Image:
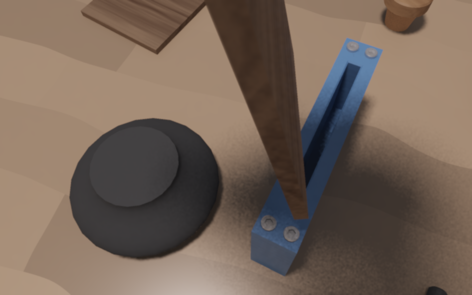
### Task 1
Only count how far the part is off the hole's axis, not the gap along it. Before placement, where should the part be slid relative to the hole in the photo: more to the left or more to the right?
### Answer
It should be slid more to the right.
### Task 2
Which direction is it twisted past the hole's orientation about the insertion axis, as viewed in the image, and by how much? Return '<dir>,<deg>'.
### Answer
counterclockwise,27
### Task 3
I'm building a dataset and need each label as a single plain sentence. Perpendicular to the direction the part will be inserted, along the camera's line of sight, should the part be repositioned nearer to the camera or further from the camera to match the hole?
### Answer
It should be repositioned further from the camera.
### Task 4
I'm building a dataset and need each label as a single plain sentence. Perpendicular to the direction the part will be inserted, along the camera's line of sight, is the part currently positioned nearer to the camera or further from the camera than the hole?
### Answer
It is positioned nearer to the camera.
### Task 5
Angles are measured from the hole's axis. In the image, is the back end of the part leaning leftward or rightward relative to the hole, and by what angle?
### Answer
Leftward, 12°
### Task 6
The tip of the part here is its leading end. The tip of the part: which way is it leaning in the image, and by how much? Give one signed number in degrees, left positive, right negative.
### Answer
-12°
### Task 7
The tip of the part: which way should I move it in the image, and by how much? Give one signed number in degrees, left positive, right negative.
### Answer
12°
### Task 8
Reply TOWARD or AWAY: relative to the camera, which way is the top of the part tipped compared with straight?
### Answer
TOWARD
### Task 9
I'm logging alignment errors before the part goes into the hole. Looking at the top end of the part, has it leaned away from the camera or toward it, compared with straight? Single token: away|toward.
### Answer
toward
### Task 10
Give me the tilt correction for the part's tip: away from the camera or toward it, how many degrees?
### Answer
Toward the camera, 5°
